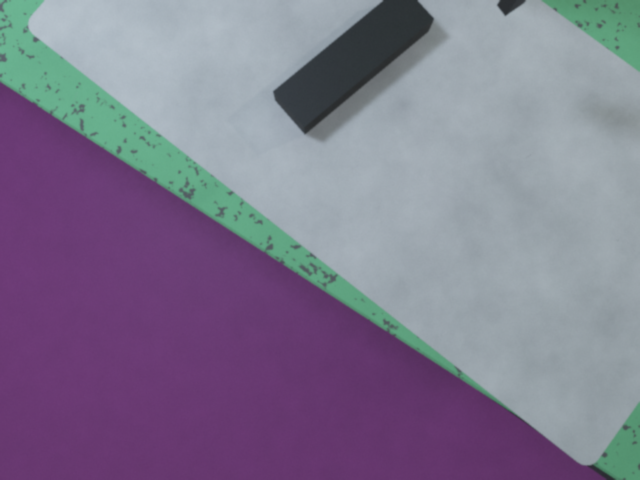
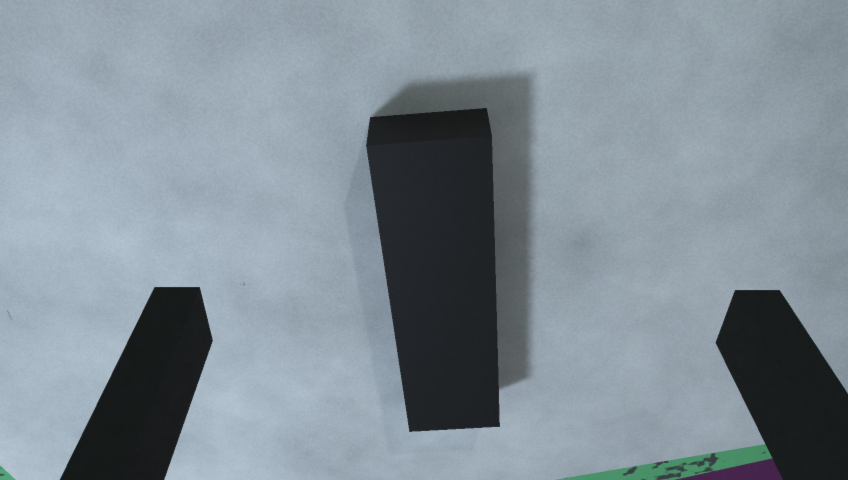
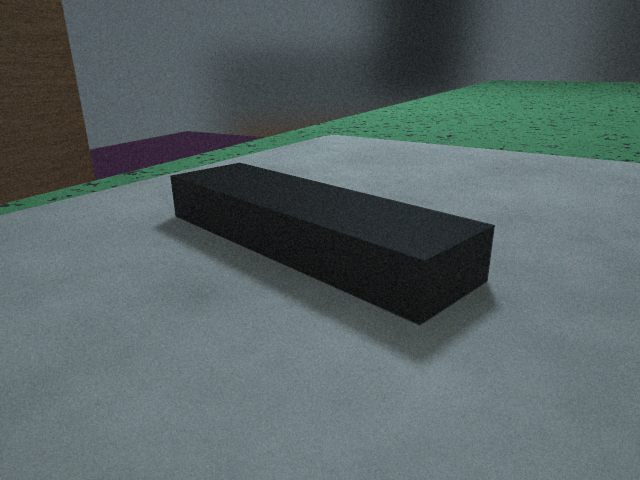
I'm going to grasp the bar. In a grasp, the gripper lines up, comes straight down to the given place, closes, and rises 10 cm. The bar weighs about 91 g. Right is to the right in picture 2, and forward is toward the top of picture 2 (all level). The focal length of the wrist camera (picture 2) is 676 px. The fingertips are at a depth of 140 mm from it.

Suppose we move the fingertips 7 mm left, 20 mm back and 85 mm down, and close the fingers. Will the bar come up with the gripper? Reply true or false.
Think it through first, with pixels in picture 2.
Open fingertips: [265, 178] and [591, 180]
Their height above the table: 12 mm
Way in: clear.
The fingers overlap it by 7 mm from their tips.
Width at the pads: 39 mm
Once gripped, the pads press on it about 5° from head-on.
Weight: about 91 g
Center of mass: [443, 291], 50 mm horizontally from the middle of where it's gripped
The pads can hold that.
Answer: true

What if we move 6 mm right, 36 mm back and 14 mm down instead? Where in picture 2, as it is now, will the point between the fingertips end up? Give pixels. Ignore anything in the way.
[479, 379]

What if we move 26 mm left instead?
[339, 310]

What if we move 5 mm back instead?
[466, 326]

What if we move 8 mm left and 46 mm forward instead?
[428, 105]

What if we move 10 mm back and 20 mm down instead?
[460, 284]

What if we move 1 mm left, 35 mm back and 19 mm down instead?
[452, 362]

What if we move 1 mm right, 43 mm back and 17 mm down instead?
[460, 389]

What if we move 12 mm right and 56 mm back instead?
[504, 473]
